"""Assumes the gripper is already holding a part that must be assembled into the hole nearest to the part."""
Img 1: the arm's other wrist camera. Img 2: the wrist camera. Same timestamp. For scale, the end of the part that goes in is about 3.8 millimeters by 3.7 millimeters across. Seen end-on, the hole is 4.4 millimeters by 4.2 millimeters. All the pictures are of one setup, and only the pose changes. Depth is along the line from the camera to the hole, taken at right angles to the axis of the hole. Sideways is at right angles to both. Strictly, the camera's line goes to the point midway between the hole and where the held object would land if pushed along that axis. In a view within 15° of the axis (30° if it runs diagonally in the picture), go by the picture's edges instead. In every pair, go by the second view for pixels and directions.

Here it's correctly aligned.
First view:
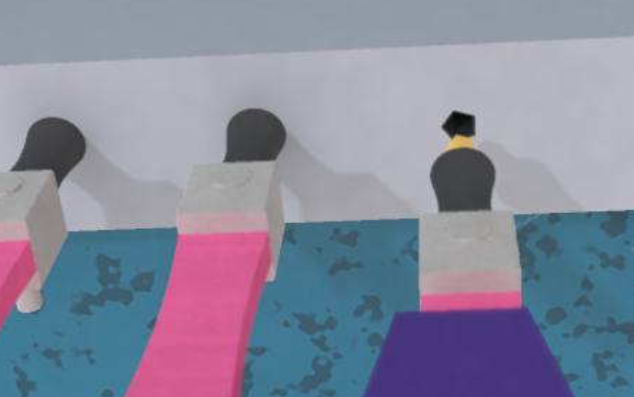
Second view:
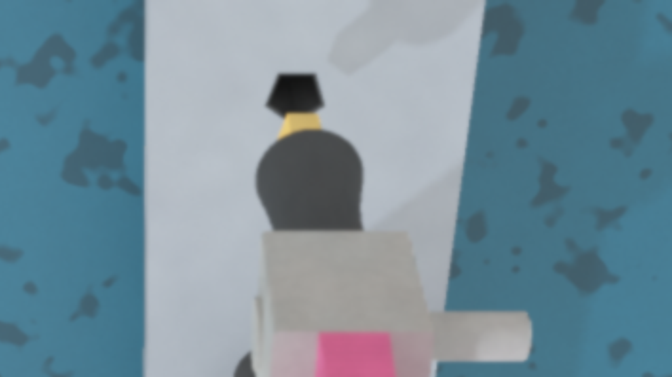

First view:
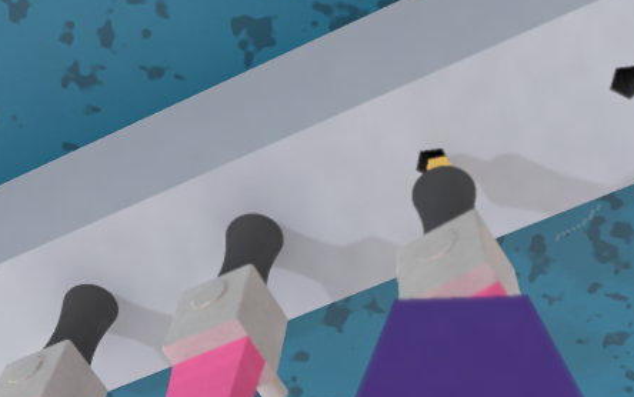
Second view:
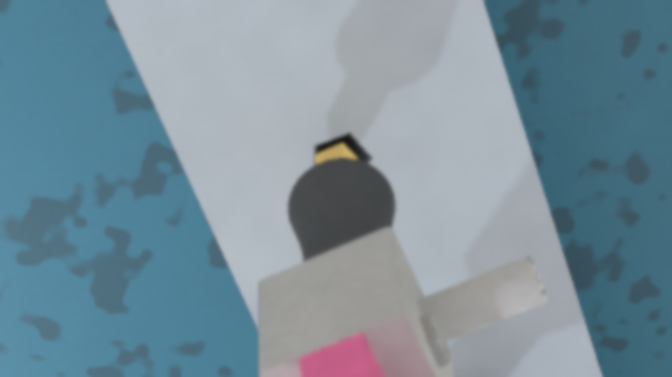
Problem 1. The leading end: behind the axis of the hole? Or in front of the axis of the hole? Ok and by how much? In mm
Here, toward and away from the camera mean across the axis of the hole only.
in front, 1.0 mm

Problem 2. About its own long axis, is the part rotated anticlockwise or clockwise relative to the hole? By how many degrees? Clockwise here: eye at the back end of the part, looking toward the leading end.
anticlockwise, 4°

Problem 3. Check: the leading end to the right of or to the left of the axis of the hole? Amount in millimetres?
left, 0.4 mm
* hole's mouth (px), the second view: (340, 160)
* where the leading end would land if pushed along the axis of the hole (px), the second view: (334, 150)
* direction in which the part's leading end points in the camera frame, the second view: [0.05, -0.57, 0.82]

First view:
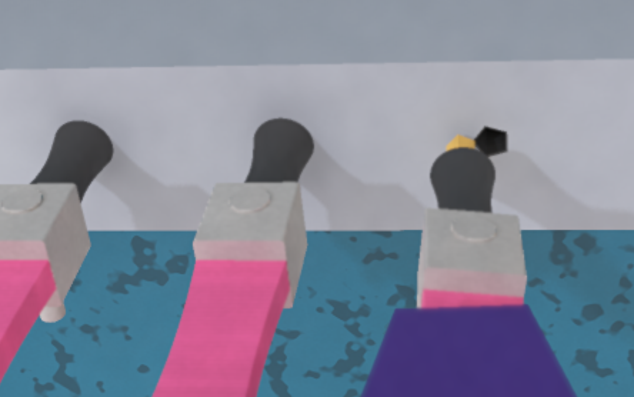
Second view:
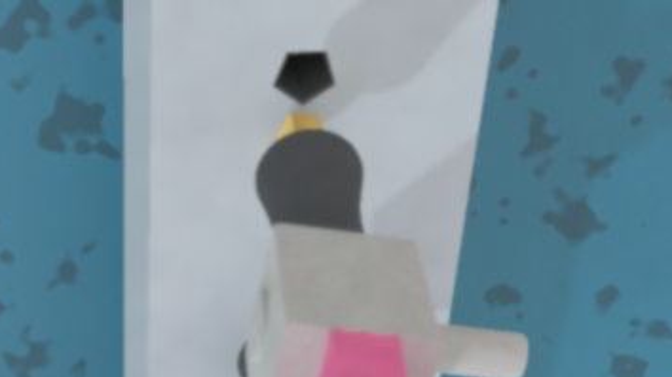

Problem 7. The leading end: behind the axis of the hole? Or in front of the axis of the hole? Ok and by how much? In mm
behind, 3.7 mm

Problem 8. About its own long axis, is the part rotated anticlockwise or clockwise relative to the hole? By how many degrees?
clockwise, 8°

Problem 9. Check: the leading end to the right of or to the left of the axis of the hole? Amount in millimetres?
left, 1.4 mm
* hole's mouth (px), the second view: (304, 76)
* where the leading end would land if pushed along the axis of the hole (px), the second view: (298, 121)
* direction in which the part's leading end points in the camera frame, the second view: [0.00, -0.62, 0.79]

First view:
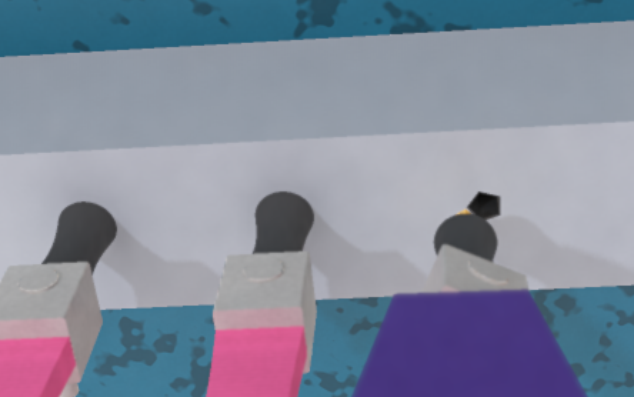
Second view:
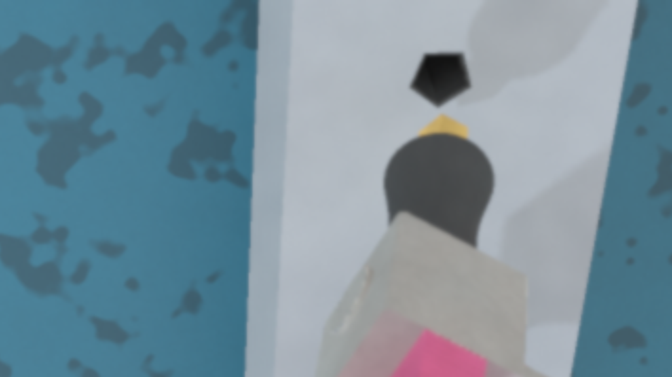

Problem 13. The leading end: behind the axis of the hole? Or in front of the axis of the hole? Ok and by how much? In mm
behind, 2.9 mm

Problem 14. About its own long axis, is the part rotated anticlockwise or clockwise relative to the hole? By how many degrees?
clockwise, 25°

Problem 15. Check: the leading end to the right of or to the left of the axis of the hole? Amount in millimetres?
left, 1.2 mm
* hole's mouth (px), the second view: (441, 77)
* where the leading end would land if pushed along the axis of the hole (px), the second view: (437, 113)
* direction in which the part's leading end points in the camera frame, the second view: [0.20, -0.61, 0.77]

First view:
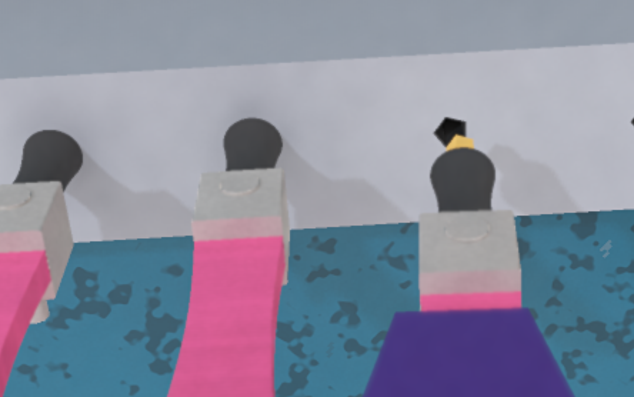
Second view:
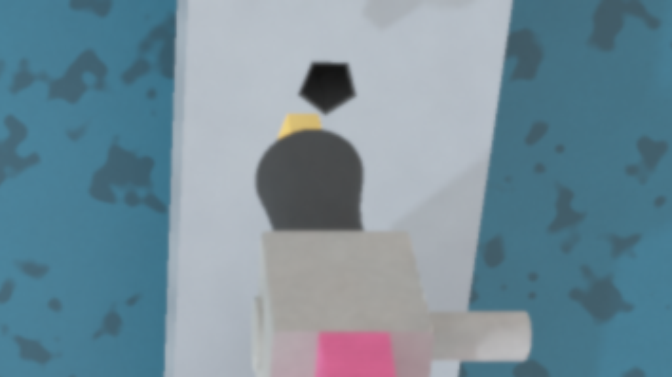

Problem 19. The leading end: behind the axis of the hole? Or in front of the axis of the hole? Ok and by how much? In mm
in front, 1.1 mm

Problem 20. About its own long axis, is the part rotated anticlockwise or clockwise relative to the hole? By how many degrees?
anticlockwise, 1°

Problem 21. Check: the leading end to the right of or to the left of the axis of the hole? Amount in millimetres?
left, 2.9 mm
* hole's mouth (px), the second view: (328, 86)
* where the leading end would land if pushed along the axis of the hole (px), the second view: (291, 82)
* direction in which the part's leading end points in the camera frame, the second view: [0.00, -0.62, 0.79]
